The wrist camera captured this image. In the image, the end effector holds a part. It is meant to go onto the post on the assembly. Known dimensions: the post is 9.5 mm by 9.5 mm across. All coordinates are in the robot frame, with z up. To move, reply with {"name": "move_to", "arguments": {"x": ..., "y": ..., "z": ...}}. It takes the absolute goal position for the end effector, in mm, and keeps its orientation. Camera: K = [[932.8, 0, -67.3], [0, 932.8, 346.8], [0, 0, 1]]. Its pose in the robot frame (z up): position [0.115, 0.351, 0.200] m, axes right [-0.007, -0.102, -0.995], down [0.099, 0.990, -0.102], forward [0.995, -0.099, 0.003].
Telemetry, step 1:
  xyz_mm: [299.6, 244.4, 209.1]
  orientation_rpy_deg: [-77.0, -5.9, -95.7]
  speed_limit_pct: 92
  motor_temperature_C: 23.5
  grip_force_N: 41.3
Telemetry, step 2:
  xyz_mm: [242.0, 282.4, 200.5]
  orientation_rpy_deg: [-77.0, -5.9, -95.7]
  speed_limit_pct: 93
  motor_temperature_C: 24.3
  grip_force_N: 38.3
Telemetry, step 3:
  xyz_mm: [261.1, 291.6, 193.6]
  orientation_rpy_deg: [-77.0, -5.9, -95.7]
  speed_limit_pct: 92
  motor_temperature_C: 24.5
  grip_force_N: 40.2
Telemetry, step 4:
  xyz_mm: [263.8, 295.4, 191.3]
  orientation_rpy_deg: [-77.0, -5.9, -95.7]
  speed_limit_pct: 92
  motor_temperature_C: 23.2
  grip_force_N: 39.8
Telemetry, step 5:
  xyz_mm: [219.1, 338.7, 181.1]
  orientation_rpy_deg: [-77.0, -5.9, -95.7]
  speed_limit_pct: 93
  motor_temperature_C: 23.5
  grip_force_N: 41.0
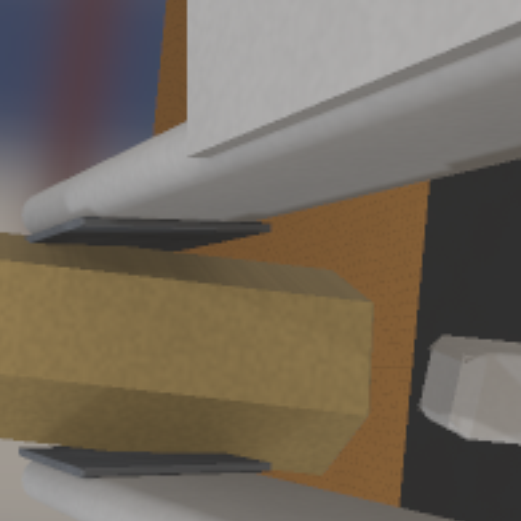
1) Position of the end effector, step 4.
[263.8, 295.4, 191.3]
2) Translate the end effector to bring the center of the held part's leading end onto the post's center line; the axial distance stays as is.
{"name": "move_to", "arguments": {"x": 219.1, "y": 338.8, "z": 181.1}}
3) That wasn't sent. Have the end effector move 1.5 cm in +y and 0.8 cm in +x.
{"name": "move_to", "arguments": {"x": 227.1, "y": 353.7, "z": 181.1}}
